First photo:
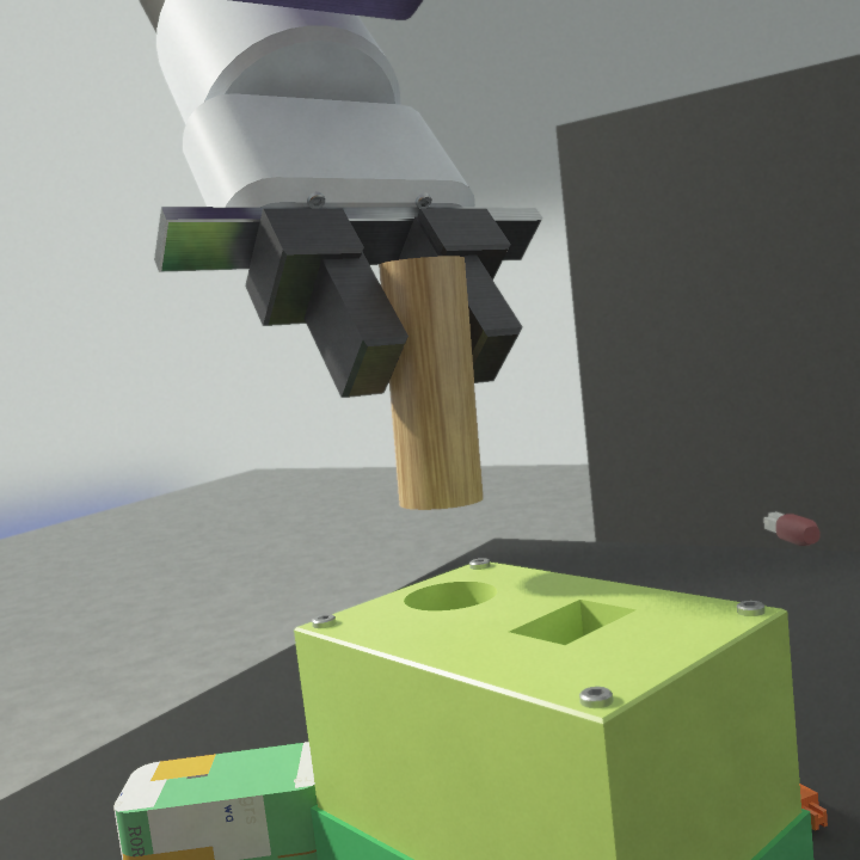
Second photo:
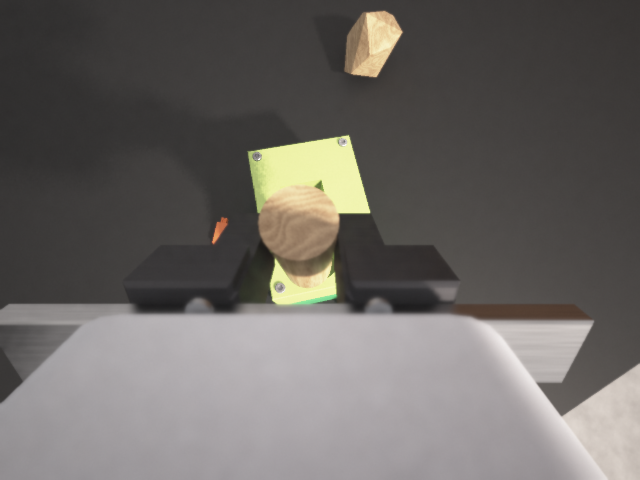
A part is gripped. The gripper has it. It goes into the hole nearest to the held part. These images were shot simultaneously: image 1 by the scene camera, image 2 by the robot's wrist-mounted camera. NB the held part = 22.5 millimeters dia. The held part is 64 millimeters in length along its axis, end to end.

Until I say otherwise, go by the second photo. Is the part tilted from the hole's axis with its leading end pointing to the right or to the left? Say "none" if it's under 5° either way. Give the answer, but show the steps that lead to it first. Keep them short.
Leading end at [307, 265]
50 mm back along its center line: [301, 235]
If it were straight, that would be at [307, 235]
The difference has a component of 5.7 px to the left
At about 3.09 px/mm, that's 5.7 / 3.09 = 1.8 mm
Its upper end leans asin(1.8 / 50) = 2° that way, so its leading end points to the right
Answer: none

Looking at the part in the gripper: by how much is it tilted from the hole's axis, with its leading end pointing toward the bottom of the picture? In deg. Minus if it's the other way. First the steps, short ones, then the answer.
Leading end at [307, 265]
50 mm back along its center line: [301, 235]
If it were straight, that would be at [307, 235]
The difference has a component of 0.2 px toward the bottom of the picture
At about 2.95 px/mm, that's 0.2 / 2.95 = 0.1 mm
Its upper end leans asin(0.1 / 50) = 0° that way
Answer: 0

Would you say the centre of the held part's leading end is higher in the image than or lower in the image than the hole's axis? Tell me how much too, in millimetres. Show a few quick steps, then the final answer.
Leading end at [307, 265], hole at [317, 259]
Gap along the axis ≈ 23.1 mm
Pushed straight in, it lands at [307, 273]
Its miss has a component of 14.0 px toward the bottom of the picture
Scale that way ≈ 1.74 px/mm
Offset = 14.0 / 1.74 = 8.0 mm
Answer: Lower, 8.0 mm
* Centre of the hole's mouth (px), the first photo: [450, 595]
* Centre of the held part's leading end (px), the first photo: [441, 501]
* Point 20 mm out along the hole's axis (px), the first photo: [441, 520]
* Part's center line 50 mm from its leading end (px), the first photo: [426, 314]
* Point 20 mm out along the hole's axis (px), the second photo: [318, 250]
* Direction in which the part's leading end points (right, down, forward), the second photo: [0.00, 0.28, 0.96]
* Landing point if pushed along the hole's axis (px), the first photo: [451, 584]

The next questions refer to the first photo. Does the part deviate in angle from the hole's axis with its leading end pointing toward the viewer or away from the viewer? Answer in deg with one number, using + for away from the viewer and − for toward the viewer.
-1

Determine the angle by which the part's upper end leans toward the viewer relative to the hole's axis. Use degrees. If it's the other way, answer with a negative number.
-1
